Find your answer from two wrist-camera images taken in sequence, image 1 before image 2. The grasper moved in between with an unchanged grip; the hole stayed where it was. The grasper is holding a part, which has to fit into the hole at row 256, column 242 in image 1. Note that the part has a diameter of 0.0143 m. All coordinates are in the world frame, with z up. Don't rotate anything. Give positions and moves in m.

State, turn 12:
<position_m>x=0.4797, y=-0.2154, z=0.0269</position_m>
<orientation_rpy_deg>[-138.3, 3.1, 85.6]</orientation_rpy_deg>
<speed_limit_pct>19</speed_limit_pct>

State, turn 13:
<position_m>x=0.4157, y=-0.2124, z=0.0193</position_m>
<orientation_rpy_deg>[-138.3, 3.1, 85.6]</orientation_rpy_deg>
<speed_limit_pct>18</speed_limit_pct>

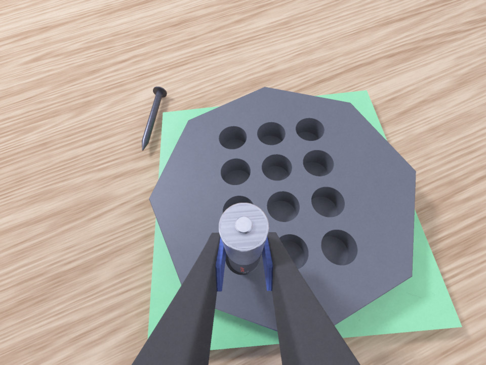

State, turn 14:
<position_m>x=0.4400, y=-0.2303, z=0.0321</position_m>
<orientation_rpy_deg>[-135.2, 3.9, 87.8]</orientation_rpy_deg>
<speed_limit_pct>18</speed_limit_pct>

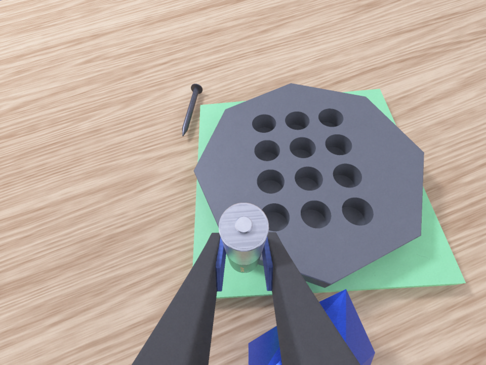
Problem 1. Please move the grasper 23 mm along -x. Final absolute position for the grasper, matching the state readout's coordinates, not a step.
x=0.4170, y=-0.2303, z=0.0321
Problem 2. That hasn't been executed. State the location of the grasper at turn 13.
x=0.4157, y=-0.2124, z=0.0193
